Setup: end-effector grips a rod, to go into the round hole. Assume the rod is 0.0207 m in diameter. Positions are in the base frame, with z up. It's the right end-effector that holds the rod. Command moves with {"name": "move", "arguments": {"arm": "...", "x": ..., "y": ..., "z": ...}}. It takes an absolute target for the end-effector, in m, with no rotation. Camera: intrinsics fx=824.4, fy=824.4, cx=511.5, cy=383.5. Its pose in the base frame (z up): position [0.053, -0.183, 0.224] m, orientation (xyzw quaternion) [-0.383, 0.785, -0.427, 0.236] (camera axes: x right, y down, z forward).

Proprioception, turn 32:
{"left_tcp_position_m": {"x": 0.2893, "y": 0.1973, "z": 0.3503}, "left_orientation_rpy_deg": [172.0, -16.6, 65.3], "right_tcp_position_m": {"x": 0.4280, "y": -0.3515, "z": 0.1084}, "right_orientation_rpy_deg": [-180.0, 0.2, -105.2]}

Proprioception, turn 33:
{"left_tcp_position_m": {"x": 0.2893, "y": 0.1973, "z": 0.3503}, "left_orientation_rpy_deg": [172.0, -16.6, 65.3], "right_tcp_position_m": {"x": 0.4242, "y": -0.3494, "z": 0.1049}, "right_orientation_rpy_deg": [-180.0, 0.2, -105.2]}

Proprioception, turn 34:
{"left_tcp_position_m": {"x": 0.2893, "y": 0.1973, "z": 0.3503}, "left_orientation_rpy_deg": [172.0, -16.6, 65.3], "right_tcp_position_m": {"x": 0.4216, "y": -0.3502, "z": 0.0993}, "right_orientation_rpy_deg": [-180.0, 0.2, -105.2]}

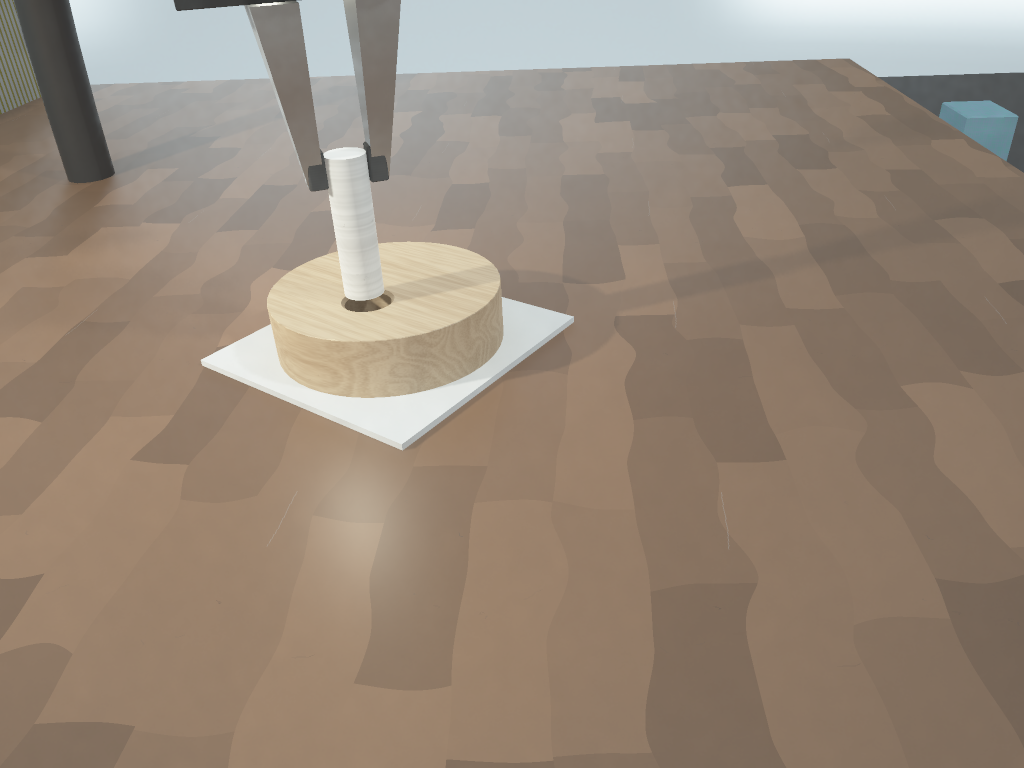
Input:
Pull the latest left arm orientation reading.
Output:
[172.0, -16.6, 65.3]
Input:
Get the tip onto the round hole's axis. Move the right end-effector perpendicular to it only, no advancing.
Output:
{"name": "move", "arguments": {"arm": "right", "x": 0.4203, "y": -0.3507, "z": 0.0993}}
